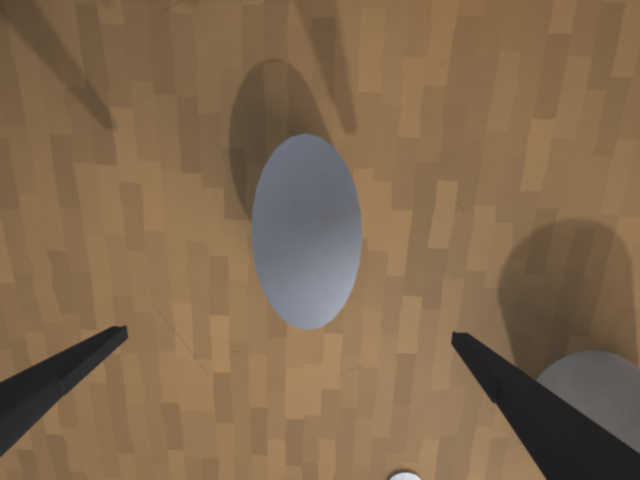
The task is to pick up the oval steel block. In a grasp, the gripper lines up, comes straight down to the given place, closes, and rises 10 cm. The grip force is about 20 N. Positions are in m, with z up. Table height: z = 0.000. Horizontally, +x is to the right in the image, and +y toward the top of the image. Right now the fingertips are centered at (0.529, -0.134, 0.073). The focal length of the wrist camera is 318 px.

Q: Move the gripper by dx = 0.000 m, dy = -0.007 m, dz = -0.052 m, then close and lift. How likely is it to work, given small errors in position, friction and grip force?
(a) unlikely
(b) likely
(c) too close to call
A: a

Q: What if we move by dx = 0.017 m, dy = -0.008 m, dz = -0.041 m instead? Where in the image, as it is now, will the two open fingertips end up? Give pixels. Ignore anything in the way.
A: (220, 299) and (451, 303)

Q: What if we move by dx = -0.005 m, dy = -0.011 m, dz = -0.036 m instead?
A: (167, 311) and (404, 316)

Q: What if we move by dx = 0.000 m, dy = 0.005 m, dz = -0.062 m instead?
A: (198, 261) and (404, 264)

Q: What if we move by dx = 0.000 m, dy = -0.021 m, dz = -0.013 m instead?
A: (155, 362) and (432, 367)

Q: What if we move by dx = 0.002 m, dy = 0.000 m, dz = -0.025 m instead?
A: (170, 299) and (432, 303)

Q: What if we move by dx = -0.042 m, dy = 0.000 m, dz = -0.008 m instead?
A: (22, 319) and (321, 324)
